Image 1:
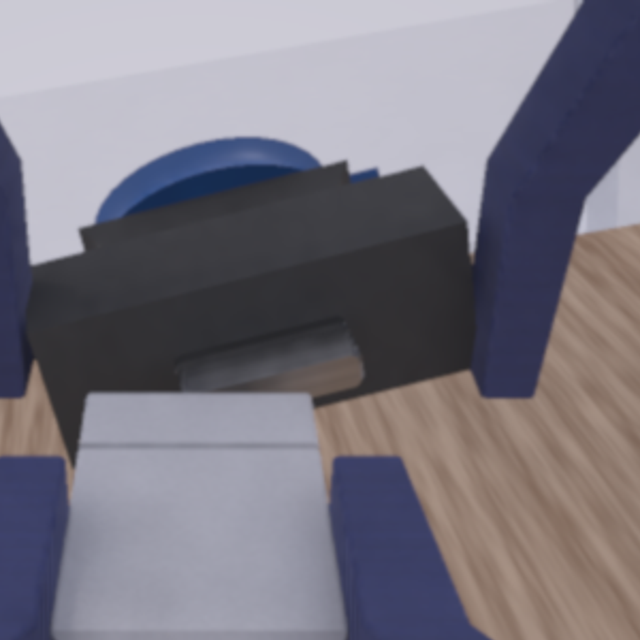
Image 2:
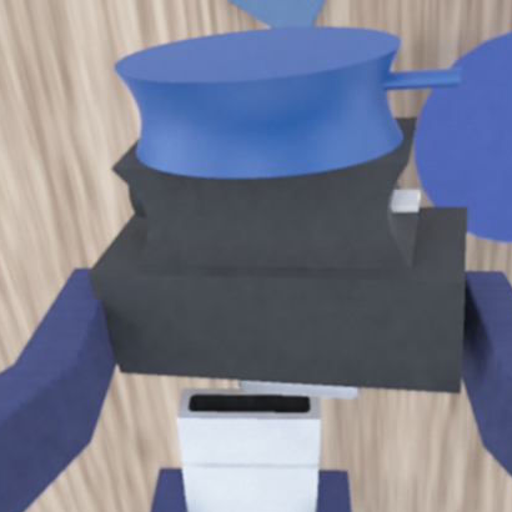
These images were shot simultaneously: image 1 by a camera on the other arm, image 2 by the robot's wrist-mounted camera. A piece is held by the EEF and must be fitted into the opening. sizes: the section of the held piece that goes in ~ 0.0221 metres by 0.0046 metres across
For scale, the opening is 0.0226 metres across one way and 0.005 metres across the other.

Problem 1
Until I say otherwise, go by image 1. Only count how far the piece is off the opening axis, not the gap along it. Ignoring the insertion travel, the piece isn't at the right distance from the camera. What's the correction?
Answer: Move it farther from the camera.
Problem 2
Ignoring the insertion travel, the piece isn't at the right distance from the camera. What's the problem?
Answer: It's too close to the camera.
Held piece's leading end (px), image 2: [299, 386]
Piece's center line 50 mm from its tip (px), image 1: [218, 231]
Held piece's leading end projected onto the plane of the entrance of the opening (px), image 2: [299, 410]
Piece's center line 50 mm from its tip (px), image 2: [261, 115]
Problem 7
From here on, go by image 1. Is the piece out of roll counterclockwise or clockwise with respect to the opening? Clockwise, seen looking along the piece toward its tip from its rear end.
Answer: Clockwise
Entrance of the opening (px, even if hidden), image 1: [199, 425]
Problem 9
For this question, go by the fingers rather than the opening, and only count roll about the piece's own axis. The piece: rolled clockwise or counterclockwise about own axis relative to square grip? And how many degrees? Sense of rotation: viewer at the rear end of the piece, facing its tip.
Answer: Clockwise, 12°
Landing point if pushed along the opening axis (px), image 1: [277, 412]
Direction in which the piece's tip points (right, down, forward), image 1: [0.12, 0.59, -0.80]
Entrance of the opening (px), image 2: [249, 403]
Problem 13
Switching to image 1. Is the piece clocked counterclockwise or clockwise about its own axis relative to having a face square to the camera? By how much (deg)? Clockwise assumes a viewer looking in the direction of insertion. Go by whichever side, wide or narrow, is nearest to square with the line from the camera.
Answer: Counterclockwise, 7°
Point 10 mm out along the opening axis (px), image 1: [199, 385]
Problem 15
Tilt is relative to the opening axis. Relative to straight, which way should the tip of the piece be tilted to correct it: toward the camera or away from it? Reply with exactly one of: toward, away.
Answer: toward
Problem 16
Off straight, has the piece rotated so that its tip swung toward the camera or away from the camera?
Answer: Away from the camera
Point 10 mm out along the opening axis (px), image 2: [248, 360]
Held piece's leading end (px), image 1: [275, 390]
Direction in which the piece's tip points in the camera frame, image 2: [0.12, 0.80, 0.59]
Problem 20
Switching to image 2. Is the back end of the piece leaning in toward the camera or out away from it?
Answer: toward
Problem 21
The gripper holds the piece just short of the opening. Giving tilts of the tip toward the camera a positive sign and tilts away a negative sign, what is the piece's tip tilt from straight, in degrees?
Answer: -2°
